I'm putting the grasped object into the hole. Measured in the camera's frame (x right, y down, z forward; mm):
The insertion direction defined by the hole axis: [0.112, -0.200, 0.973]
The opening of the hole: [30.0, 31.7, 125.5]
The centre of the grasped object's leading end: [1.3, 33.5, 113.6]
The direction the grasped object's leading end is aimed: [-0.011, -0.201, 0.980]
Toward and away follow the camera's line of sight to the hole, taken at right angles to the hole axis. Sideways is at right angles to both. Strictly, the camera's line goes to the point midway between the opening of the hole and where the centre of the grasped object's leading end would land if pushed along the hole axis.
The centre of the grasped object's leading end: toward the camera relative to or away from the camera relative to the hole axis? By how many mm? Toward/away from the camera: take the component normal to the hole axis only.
toward, 2.2 mm

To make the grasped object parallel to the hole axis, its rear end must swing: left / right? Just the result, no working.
left

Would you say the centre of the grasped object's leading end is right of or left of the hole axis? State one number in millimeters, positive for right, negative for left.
-27.1
